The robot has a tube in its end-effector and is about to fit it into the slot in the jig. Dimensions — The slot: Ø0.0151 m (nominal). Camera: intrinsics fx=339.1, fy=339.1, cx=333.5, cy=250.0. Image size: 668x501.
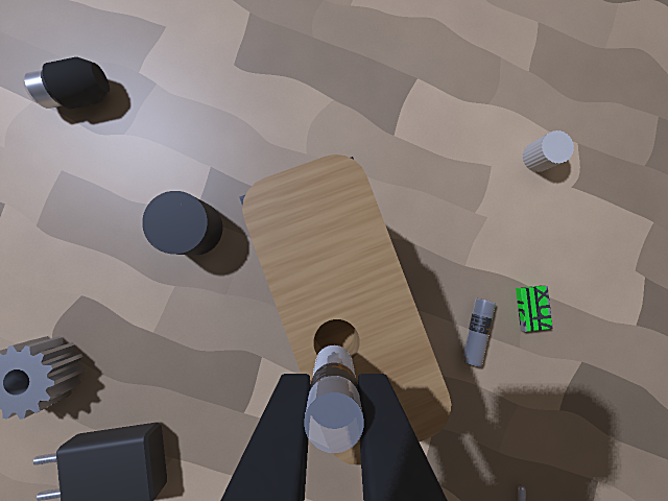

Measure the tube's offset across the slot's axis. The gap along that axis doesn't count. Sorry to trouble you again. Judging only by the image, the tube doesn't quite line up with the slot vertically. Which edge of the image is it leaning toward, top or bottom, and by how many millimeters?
Bottom, 4.3 mm
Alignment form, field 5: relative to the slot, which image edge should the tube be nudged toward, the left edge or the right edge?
Right edge
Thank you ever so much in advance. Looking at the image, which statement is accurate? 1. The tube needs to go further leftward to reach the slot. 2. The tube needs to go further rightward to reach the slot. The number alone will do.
2
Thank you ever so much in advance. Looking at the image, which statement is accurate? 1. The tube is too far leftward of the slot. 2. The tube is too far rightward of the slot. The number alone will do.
1
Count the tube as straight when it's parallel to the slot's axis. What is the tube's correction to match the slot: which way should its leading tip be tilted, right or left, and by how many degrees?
Left, 3 degrees
